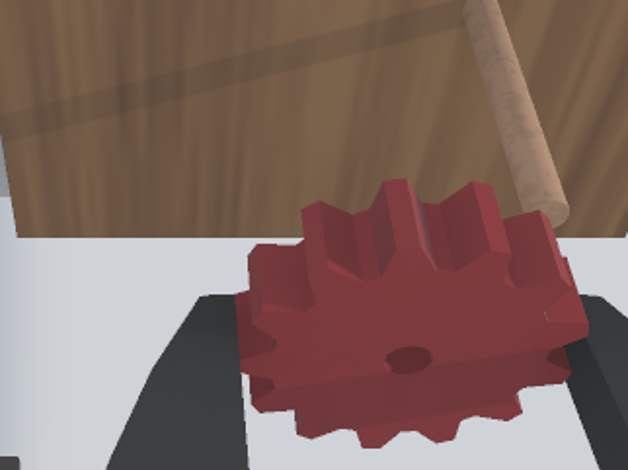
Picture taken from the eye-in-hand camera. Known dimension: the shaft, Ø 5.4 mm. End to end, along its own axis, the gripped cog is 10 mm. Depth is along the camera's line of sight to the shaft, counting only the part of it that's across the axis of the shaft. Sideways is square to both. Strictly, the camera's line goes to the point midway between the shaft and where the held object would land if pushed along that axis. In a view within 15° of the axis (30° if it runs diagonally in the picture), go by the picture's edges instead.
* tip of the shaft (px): x=547, y=215
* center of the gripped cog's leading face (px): x=396, y=294
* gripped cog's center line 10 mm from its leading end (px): x=408, y=359
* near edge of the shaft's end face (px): x=545, y=202
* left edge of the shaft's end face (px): x=526, y=221
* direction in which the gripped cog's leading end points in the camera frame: [0.00, -0.78, 0.63]
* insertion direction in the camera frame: [0.00, -0.78, 0.63]
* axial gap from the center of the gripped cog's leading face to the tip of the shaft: 10 mm
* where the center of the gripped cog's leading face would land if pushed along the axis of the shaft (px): x=384, y=233
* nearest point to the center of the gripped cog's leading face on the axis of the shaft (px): x=567, y=276
